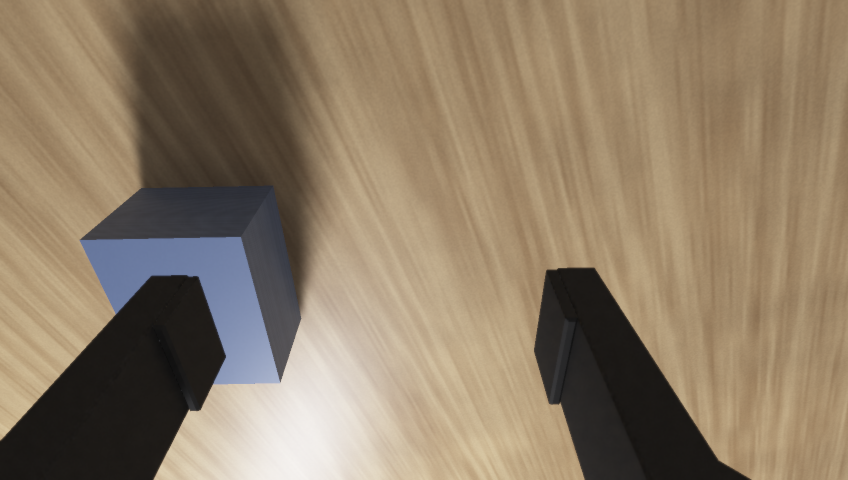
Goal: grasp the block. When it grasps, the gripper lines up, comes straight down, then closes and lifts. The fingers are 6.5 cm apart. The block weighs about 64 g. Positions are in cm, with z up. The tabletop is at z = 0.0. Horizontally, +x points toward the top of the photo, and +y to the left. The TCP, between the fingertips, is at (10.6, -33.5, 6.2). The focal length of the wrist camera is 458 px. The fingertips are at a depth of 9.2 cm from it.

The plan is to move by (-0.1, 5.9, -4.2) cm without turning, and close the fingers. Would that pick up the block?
Yes.

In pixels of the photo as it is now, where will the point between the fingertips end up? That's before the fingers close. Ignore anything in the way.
(176, 218)

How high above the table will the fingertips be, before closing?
2.0 cm

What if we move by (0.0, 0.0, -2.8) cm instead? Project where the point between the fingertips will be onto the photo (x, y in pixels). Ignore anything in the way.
(385, 240)

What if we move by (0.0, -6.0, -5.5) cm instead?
(589, 192)
